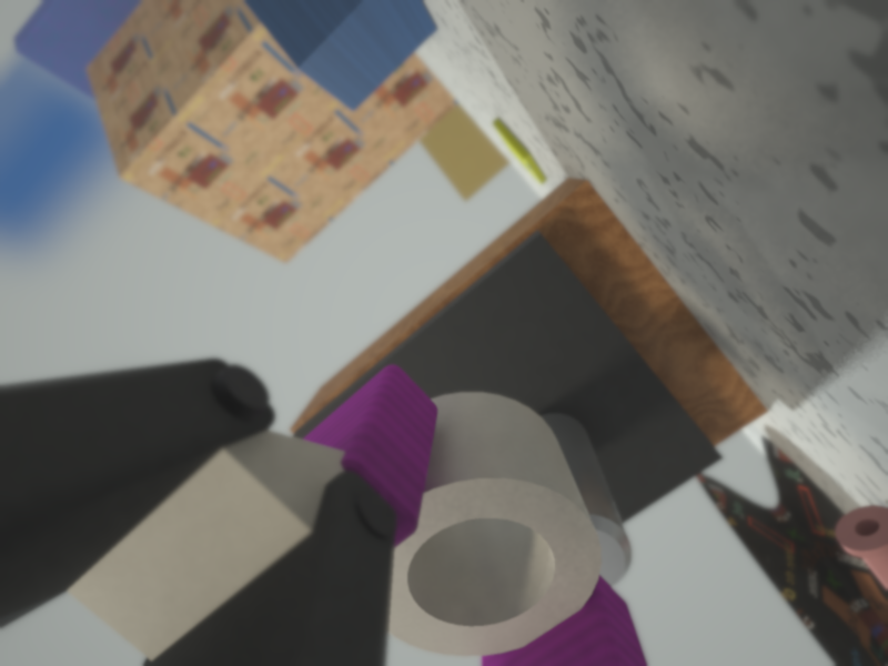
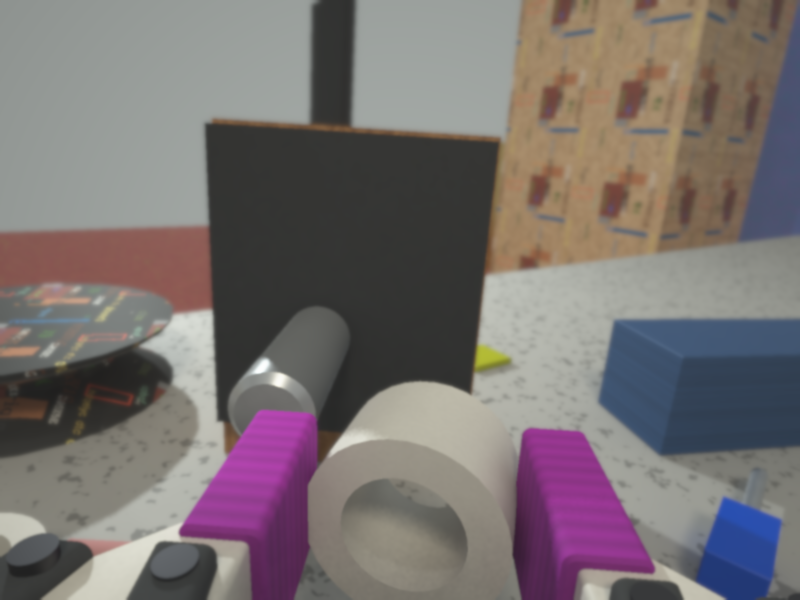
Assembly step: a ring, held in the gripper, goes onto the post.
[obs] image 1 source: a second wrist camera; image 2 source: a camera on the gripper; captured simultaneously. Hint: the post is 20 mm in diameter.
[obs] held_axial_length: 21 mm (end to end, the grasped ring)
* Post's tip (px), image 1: (584, 562)
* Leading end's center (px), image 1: (465, 475)
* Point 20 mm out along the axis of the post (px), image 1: (605, 641)
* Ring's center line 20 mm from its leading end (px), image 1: (480, 568)
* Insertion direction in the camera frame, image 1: [0.06, -0.28, 0.96]
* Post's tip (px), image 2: (268, 417)
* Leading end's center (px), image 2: (430, 461)
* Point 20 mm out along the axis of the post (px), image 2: (235, 471)
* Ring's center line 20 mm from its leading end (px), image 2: (404, 531)
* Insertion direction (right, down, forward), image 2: [0.06, -0.28, 0.96]
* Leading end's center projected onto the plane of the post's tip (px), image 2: (431, 427)
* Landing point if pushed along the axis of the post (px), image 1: (466, 441)
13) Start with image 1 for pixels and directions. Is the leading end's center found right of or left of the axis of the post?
Left
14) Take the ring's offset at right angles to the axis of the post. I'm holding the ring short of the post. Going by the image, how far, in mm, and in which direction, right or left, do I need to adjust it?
20 mm, right
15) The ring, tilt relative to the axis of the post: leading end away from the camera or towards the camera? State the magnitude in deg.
Towards, 10.0°
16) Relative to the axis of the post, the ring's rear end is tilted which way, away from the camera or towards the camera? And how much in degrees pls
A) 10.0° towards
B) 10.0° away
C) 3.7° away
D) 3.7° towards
B
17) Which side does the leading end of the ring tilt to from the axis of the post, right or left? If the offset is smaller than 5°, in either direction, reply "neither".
Left
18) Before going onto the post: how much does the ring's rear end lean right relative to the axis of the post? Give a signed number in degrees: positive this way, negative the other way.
6.3
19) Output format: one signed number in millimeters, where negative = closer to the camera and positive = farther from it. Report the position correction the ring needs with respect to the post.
30
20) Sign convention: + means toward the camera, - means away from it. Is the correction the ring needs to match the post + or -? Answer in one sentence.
The correction is -.
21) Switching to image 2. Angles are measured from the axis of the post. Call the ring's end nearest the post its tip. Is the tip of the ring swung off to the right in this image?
Yes.
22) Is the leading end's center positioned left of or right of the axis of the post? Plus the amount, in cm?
Right, 3.5 cm
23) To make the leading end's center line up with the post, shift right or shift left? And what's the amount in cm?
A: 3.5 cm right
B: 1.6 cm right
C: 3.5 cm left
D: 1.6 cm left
C
